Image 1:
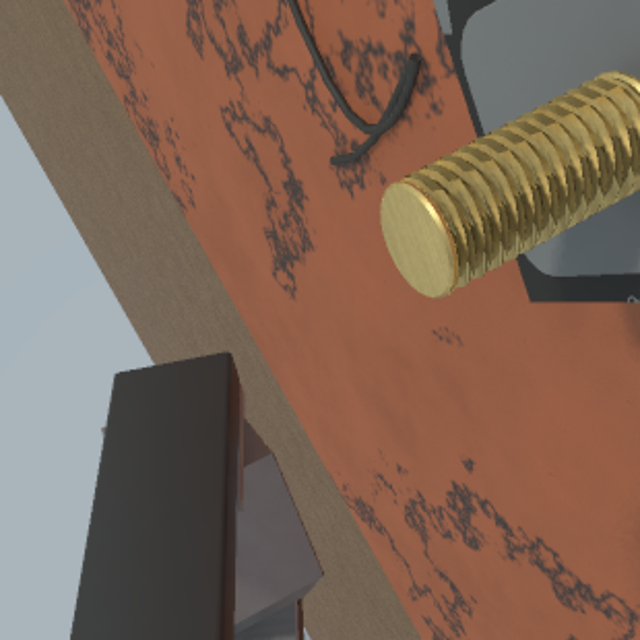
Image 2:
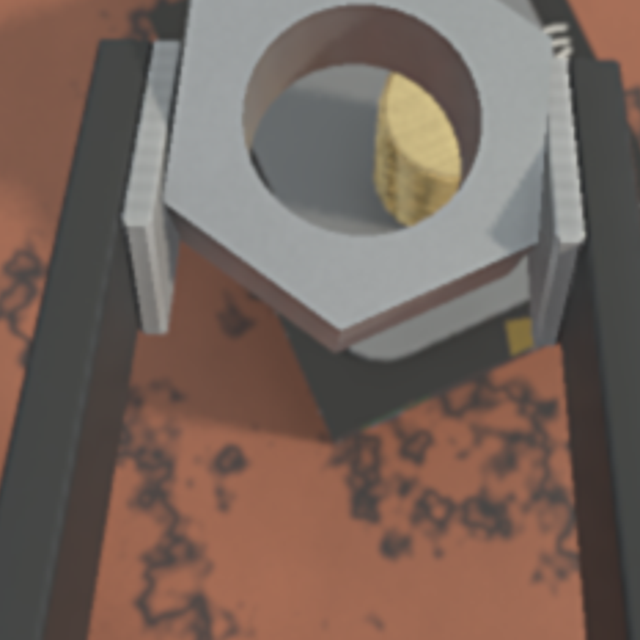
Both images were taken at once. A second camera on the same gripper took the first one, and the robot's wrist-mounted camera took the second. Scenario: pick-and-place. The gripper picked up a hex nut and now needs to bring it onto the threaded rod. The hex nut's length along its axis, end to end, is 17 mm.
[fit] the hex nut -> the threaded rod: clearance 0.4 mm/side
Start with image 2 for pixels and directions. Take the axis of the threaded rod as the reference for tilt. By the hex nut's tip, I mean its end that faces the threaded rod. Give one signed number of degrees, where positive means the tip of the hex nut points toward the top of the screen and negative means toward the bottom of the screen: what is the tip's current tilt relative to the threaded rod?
-2

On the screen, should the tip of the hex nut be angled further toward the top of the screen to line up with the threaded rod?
Yes

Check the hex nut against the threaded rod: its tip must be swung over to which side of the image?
Right

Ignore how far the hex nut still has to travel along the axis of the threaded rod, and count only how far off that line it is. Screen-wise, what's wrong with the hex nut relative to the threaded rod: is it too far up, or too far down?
It's too far down on the screen.

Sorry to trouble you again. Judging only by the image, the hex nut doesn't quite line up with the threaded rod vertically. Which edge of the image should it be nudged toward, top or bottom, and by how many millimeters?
Top, 18 mm
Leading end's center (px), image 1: (260, 490)
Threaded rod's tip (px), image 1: (413, 243)
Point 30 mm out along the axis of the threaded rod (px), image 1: (252, 330)
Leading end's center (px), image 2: (355, 165)
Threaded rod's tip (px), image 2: (455, 106)
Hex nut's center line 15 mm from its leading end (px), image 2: (362, 123)
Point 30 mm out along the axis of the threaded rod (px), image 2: (476, 34)
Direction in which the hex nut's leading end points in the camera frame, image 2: [-0.09, 0.24, 0.97]
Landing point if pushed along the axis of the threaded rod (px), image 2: (353, 237)
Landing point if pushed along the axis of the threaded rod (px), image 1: (490, 358)

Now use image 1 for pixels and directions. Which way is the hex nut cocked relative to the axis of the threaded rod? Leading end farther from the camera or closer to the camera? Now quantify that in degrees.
0°
